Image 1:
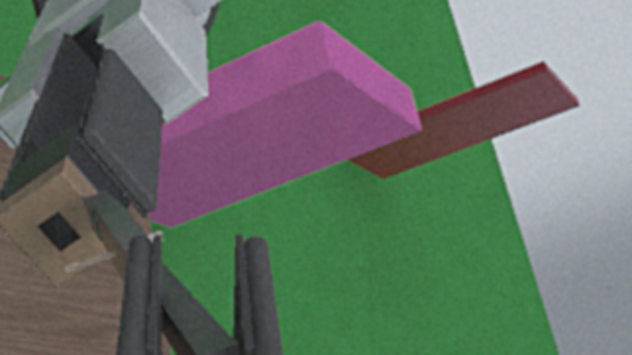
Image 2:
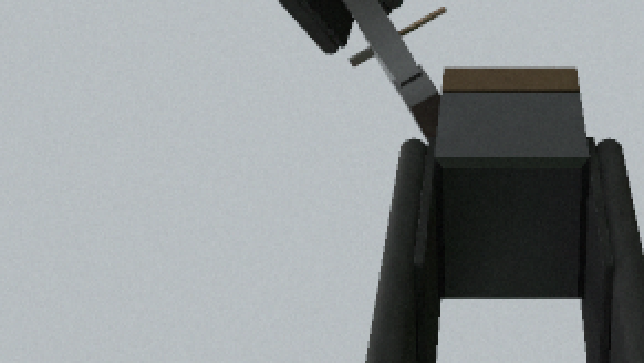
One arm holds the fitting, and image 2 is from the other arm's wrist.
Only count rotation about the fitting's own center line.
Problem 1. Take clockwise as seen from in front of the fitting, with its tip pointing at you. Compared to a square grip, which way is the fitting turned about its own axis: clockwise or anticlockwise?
Clockwise
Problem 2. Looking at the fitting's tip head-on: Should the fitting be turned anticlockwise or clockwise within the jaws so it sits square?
Anticlockwise
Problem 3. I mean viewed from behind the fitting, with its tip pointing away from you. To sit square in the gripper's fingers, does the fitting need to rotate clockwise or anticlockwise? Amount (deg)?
15° clockwise
